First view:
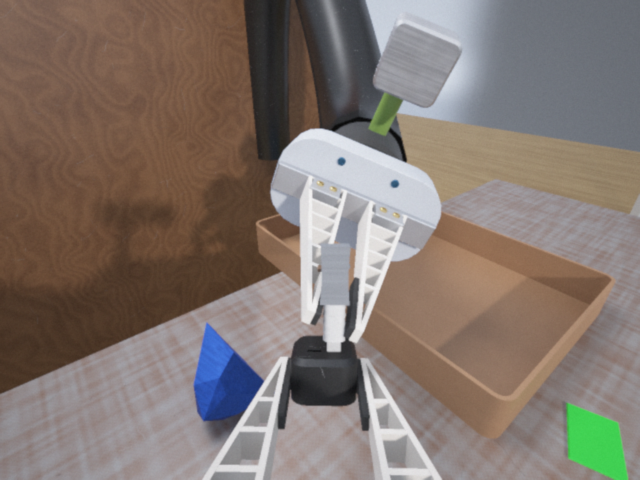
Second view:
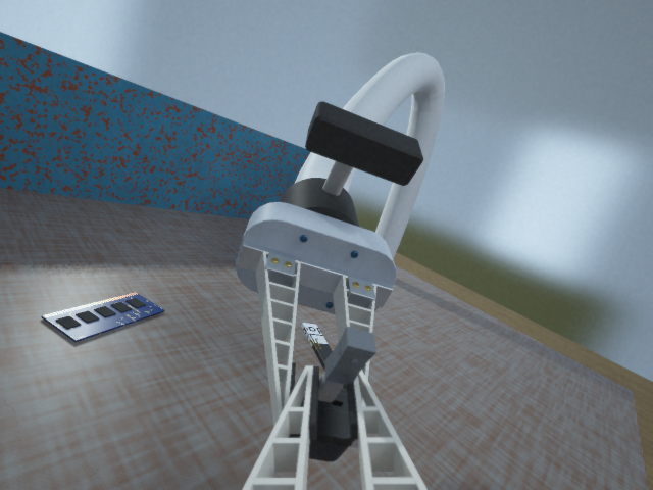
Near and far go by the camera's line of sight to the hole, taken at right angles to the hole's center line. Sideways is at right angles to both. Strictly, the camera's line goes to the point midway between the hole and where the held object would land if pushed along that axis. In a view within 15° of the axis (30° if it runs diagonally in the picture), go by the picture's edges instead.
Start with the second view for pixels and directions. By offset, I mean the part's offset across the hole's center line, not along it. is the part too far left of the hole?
yes
